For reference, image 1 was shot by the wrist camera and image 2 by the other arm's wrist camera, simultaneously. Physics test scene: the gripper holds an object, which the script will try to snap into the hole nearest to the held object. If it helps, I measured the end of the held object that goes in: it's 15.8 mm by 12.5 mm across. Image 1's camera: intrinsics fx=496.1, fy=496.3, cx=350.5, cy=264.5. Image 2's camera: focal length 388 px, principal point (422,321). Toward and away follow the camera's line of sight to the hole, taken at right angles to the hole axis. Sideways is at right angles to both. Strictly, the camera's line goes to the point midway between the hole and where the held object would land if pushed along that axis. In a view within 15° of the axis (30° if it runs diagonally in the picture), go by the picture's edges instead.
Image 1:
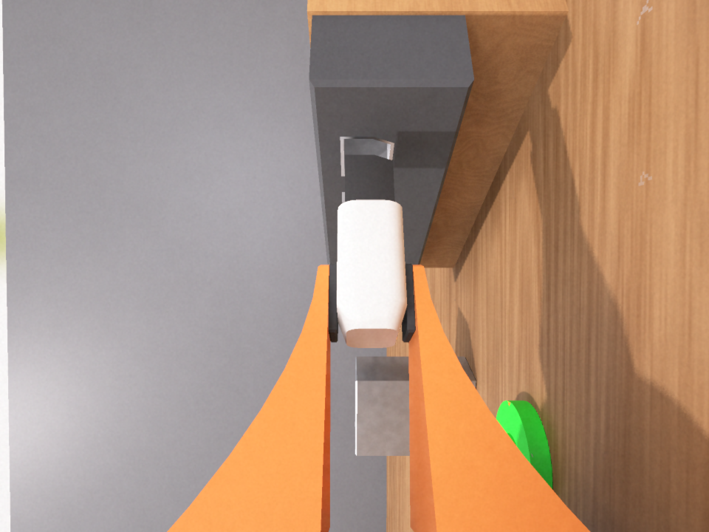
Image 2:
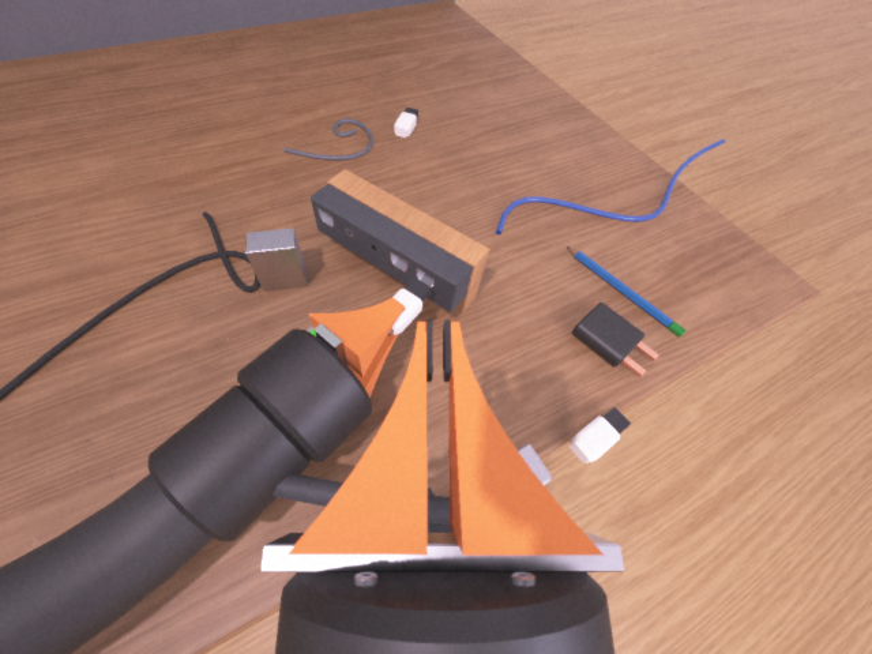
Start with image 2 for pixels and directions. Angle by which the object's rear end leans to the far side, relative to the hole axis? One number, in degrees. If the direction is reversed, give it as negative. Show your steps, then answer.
If it were straight, the object would be seen about 59° from end-on
It's seen about 59° from end-on
Its rear end leans 59 - 59 = 0°
Final answer: 0

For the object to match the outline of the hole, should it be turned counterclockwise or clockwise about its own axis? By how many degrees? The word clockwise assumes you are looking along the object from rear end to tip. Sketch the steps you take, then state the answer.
Across its tip, its midline runs from (415,282) to (431,292)
Matched to the hole, that would run from (415,282) to (431,292)
So it's rolled about 0°
Final answer: 0 degrees

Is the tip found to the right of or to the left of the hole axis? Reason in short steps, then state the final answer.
Tip at (423,287), hole at (425,278)
Gap along the axis ≈ 7.6 mm
Pushed straight in, it lands at (428,281)
Its miss has a component of 4.0 px right
Scale that way ≈ 1.26 px/mm
Offset = 4.0 / 1.26 = 3.2 mm
Final answer: right
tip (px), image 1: (368,172)
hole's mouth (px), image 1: (366,157)
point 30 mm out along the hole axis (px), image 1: (368,251)
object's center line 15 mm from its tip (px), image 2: (411,299)
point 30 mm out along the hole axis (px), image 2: (402,303)
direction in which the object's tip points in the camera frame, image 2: [0.59, -0.66, 0.46]
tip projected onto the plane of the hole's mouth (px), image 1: (367,149)
